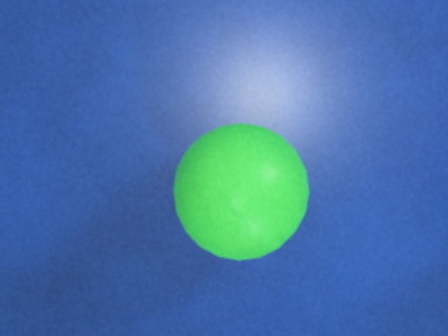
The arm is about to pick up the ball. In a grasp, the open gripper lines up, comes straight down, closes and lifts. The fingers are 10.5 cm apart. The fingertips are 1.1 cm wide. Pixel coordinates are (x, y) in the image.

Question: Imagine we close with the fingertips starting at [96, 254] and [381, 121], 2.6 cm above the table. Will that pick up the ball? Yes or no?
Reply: Yes
